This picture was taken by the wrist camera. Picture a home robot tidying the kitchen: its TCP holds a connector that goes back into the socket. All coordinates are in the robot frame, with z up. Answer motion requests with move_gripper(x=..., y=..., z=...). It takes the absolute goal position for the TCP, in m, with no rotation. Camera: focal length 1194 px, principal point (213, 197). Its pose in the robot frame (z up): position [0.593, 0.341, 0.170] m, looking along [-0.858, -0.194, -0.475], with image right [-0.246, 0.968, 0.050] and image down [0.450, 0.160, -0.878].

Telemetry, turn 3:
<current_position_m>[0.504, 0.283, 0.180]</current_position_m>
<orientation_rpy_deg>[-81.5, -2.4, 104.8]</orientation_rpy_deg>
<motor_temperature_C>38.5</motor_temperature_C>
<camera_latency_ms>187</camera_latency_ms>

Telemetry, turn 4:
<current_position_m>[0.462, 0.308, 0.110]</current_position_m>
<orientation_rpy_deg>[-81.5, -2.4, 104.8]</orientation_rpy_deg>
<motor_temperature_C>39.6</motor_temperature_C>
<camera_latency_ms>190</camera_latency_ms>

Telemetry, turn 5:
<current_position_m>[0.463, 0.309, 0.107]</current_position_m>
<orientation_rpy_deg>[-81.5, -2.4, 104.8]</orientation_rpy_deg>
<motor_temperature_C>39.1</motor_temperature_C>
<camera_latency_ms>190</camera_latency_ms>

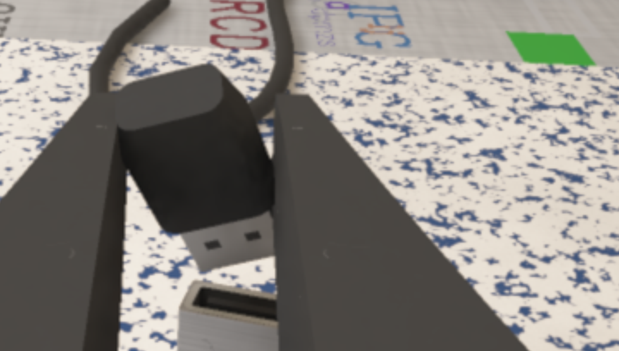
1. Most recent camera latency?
190 ms
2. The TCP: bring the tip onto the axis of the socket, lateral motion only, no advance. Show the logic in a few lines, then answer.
Now at [0.463, 0.309, 0.107]
Move by [0.001, 0.000, 0.000]
x: 0.463 + 0.001 = 0.464
y: 0.309 + 0.000 = 0.309
z: 0.107 + 0.000 = 0.107
=> move_gripper(x=0.464, y=0.309, z=0.107)
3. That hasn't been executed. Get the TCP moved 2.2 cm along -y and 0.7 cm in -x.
move_gripper(x=0.456, y=0.287, z=0.107)
